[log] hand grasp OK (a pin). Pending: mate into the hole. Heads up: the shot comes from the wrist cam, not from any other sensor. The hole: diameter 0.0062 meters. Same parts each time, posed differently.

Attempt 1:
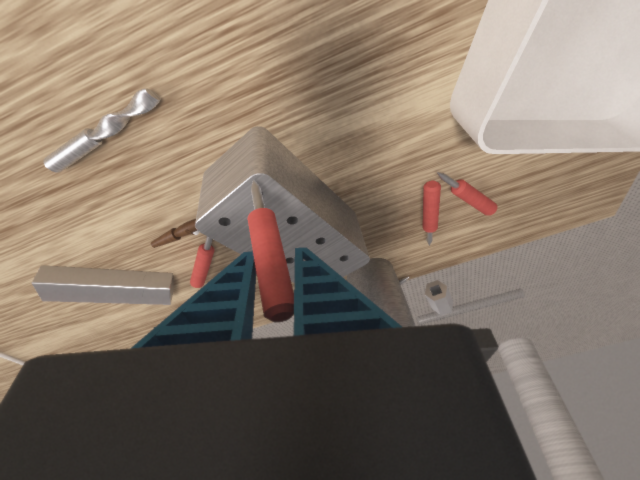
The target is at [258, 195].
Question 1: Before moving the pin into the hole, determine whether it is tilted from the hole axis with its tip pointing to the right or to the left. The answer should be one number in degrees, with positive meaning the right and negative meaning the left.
-7

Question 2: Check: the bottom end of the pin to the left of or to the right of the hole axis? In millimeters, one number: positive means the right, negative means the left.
-1.9

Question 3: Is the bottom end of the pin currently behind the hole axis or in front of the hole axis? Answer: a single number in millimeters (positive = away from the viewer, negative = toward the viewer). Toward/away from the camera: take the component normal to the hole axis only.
-9.5

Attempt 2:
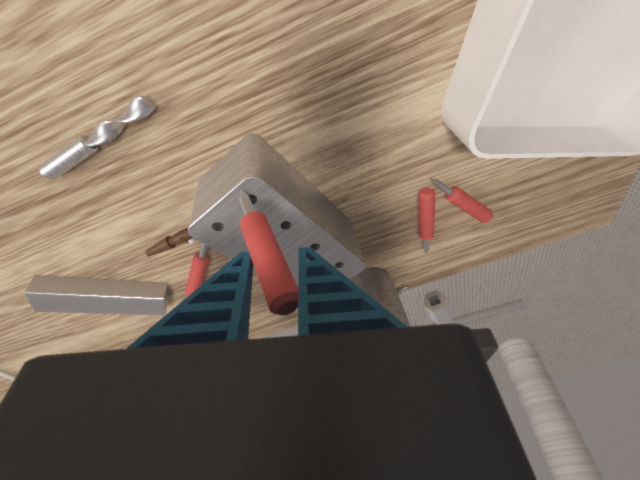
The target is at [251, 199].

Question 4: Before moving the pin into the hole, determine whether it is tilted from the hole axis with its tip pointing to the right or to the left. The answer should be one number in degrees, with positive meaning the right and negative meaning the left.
-14

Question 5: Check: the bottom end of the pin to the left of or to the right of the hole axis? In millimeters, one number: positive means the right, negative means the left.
-4.7

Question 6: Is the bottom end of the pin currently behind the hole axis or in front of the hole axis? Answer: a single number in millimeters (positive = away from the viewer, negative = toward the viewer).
-5.1

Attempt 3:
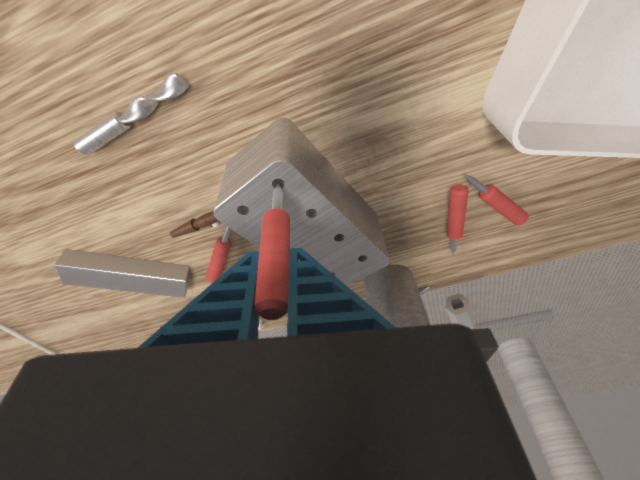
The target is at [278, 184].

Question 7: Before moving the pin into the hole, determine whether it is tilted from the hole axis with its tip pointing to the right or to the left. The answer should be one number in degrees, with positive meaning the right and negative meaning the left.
0

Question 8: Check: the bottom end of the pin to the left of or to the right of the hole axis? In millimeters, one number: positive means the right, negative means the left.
0.0

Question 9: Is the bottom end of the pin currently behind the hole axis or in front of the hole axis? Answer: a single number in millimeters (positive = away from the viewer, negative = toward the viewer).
0.0

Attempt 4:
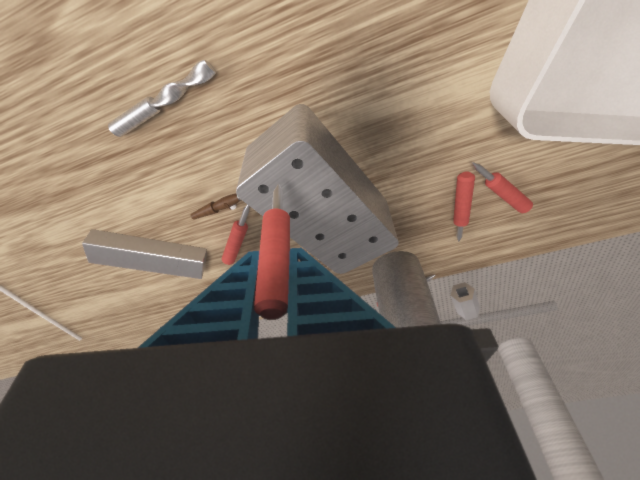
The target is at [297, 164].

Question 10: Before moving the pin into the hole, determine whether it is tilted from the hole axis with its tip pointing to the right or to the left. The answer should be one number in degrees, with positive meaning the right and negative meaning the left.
-1

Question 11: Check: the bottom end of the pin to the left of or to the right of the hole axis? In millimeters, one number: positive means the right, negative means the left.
-8.8

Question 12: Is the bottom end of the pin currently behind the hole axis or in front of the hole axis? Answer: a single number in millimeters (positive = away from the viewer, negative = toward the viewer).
1.1

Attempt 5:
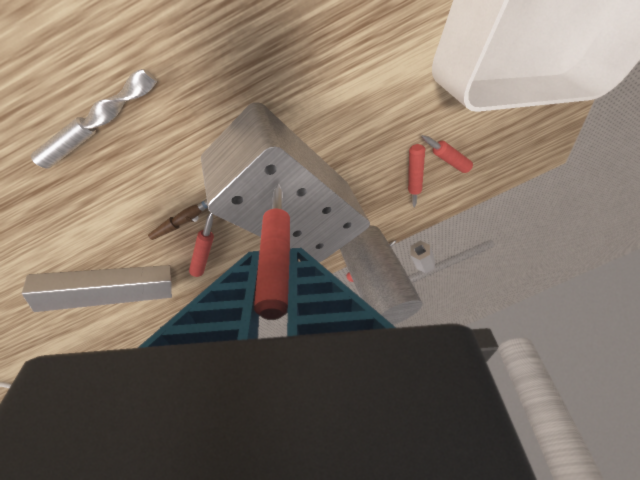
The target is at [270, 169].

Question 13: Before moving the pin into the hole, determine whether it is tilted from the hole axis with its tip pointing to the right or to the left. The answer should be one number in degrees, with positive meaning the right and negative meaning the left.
14

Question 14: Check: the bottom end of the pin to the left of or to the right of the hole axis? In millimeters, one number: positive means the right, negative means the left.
1.2

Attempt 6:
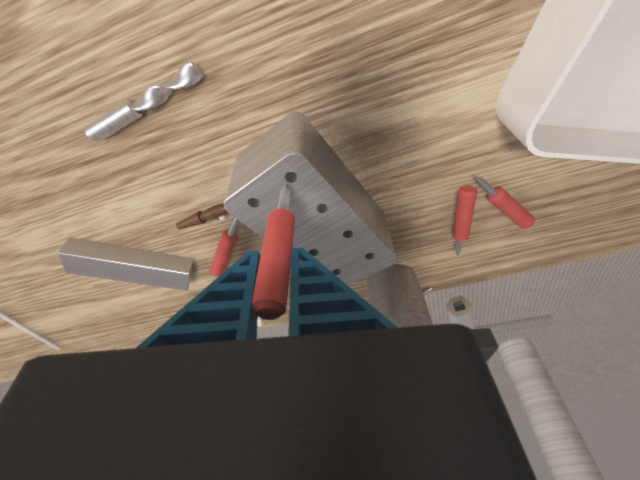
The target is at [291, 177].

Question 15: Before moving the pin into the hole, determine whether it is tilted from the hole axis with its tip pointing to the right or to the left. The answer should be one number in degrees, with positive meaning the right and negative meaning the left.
3

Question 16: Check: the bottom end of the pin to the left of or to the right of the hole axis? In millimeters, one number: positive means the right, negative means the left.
-1.9

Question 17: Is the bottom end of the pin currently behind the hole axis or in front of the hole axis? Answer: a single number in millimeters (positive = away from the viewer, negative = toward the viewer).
2.7

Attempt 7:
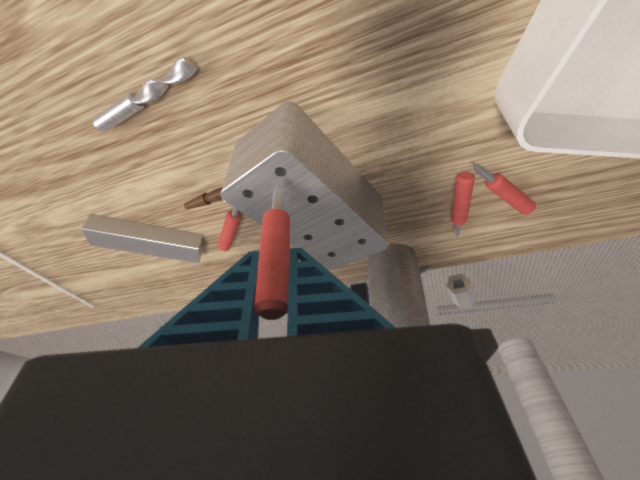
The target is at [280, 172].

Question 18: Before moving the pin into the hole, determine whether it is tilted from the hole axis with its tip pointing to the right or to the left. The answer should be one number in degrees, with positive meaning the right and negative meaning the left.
-3

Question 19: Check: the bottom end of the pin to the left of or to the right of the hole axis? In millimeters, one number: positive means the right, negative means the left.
-0.2

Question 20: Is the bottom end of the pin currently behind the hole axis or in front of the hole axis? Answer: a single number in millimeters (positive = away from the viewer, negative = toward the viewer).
-1.2

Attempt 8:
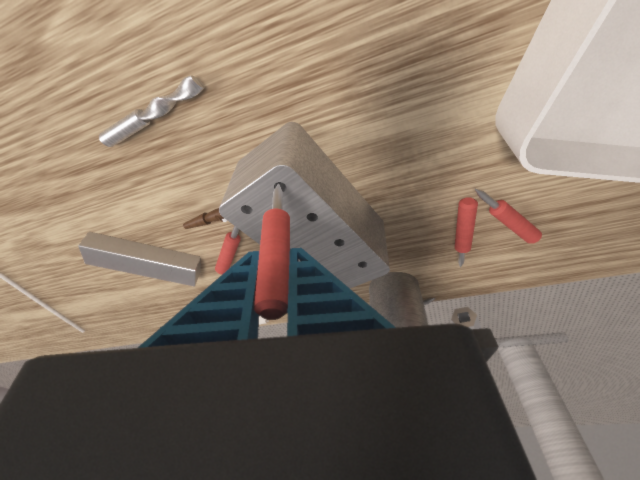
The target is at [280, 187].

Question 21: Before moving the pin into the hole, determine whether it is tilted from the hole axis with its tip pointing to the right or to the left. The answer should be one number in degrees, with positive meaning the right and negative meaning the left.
-6

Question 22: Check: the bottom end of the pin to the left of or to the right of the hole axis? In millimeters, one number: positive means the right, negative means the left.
-1.1

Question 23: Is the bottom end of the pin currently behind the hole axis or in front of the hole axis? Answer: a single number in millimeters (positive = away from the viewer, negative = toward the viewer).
-4.0
